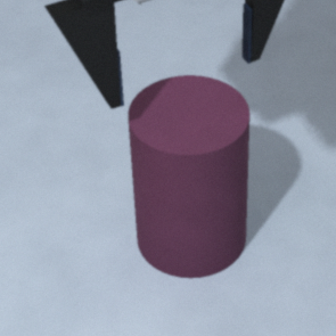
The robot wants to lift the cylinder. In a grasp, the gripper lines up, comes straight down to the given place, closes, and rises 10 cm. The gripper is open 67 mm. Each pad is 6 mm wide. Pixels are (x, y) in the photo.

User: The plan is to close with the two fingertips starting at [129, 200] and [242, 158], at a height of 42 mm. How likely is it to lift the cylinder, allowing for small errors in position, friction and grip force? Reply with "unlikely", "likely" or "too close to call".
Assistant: likely
